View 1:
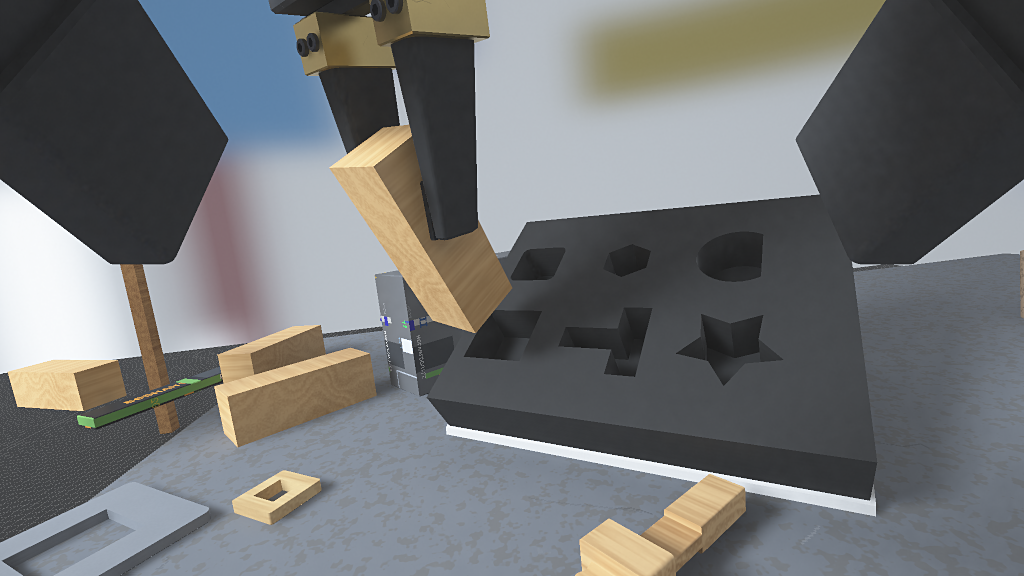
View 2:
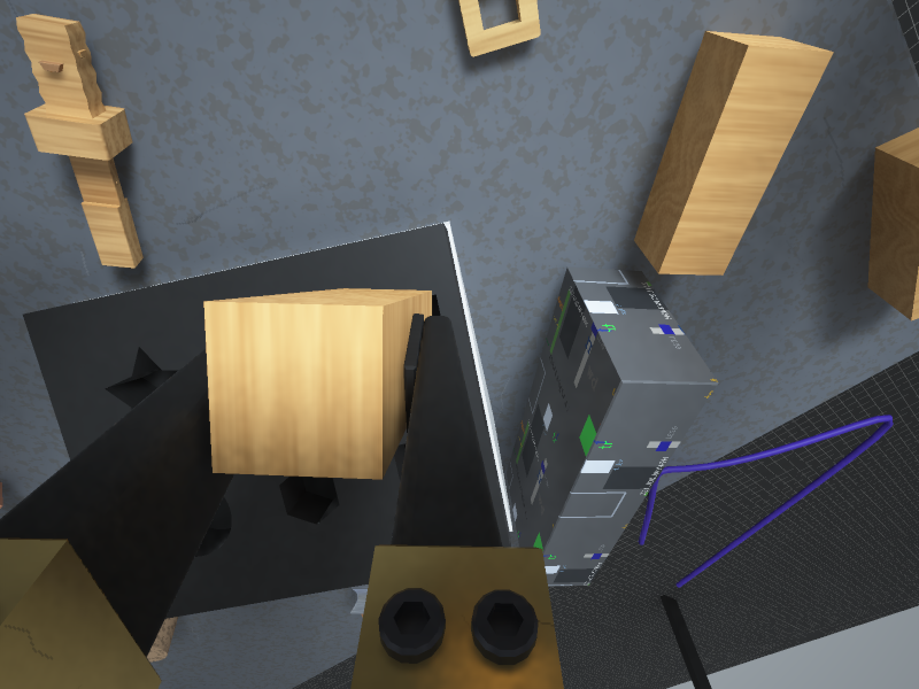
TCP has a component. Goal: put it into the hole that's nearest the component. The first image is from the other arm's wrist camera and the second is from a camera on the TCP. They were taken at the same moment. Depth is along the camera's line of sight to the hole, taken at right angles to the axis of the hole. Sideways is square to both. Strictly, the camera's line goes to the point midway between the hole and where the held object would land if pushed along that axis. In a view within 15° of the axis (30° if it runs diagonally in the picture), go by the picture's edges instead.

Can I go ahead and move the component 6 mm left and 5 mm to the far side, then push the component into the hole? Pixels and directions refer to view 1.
Not yet. That move goes the wrong way. Twist the component 13° counterclockwise, as seen from its tail end. Move the component 6 mm right and 5 mm to the far side. Then slide it straight in.

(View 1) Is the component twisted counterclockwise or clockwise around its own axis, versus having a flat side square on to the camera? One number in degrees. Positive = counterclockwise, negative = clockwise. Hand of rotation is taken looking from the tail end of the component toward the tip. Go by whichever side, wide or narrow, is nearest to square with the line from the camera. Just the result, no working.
31
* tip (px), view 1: (472, 304)
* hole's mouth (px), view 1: (503, 333)
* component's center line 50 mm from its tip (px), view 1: (416, 210)
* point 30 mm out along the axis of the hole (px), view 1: (477, 288)
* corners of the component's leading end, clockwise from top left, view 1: (469, 279), (512, 288), (475, 333), (432, 320)
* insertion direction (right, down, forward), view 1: [0.36, 0.72, 0.59]
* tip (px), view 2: (388, 333)
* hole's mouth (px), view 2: (404, 343)
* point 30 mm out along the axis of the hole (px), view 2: (389, 357)
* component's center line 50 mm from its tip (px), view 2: (343, 361)
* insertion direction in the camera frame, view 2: [0.04, -0.14, 0.99]
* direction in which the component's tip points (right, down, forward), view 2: [0.04, -0.14, 0.99]
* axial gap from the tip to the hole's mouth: 27 mm
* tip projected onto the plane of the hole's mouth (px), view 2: (401, 324)
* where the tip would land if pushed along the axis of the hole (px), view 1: (496, 345)

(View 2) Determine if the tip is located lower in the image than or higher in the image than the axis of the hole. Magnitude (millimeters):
higher, 7 mm

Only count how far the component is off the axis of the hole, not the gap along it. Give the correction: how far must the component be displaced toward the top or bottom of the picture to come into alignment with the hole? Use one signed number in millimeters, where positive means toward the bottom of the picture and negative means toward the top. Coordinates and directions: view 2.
+7 mm
